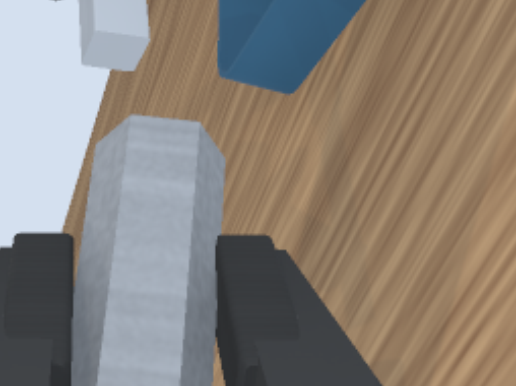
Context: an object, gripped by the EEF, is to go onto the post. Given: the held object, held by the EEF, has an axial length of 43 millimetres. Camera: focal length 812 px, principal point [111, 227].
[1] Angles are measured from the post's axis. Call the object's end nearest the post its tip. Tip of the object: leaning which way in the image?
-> Right
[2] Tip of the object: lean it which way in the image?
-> Left
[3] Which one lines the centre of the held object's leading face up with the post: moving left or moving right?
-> Left
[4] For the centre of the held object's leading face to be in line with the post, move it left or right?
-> Left
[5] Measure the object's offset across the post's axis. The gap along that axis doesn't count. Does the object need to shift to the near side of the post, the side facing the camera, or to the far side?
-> near
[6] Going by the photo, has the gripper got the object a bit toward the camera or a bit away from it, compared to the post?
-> A bit away from the camera, 1 mm.
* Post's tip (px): [115, 51]
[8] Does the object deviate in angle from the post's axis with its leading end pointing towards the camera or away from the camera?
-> Away
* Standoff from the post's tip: 12 mm
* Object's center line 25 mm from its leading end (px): [137, 376]
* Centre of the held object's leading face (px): [160, 149]
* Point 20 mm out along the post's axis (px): [125, 213]
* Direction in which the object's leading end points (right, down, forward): [0.11, -0.88, 0.47]
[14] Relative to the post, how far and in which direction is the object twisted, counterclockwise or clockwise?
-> It's twisted 15° counterclockwise.
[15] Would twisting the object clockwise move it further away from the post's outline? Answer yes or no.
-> No
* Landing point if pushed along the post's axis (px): [152, 53]
